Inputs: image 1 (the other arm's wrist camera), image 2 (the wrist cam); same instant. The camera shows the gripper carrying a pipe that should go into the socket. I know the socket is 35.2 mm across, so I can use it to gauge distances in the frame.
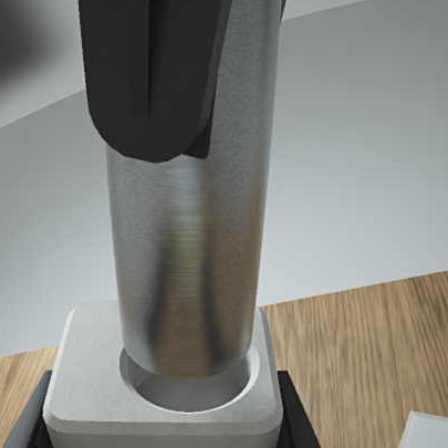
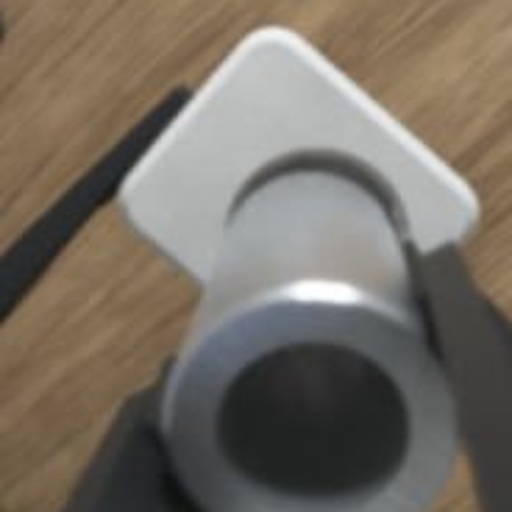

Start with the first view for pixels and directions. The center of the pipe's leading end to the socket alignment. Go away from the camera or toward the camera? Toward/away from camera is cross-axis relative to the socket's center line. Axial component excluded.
Away
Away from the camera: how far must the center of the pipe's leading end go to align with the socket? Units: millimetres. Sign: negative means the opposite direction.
2
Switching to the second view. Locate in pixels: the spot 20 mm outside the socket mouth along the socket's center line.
(317, 263)
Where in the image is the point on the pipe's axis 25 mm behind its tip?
(310, 291)
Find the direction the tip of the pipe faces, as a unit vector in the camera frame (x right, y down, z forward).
[-0.01, -0.09, 1.00]
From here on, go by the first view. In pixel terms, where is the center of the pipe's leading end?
(187, 332)
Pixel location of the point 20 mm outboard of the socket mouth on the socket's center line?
(189, 302)
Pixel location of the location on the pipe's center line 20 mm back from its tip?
(187, 268)
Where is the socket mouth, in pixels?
(189, 359)
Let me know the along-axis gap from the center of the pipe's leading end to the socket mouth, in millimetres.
11
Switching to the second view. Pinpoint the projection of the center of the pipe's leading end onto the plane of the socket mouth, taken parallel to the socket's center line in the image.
(310, 245)
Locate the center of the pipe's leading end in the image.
(310, 257)
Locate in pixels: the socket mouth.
(317, 241)
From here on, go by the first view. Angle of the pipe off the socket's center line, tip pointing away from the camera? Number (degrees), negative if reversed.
0
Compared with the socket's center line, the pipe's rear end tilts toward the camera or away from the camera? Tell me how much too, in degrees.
0°
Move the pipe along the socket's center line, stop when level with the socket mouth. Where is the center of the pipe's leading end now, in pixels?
(187, 363)
